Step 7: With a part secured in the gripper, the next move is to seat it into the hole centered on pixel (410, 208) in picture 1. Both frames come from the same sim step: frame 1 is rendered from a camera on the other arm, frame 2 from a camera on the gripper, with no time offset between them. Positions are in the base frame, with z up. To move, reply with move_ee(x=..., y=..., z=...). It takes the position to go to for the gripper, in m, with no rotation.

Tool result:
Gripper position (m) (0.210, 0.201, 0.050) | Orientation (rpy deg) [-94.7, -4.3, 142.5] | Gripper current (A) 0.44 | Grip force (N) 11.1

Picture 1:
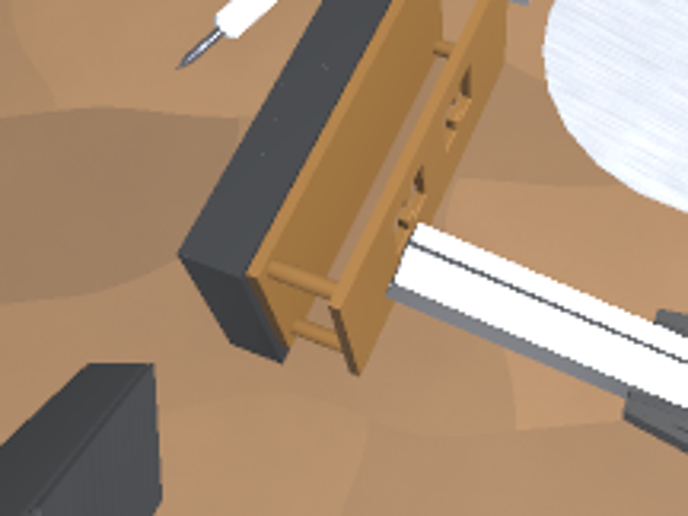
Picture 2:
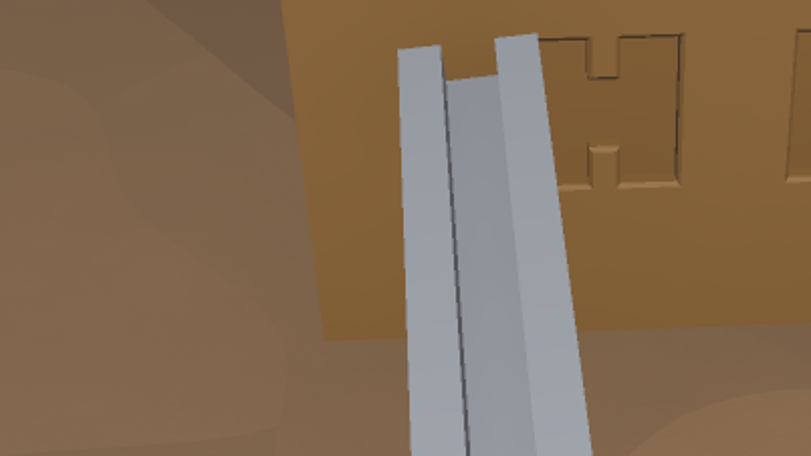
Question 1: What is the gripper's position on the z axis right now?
0.050
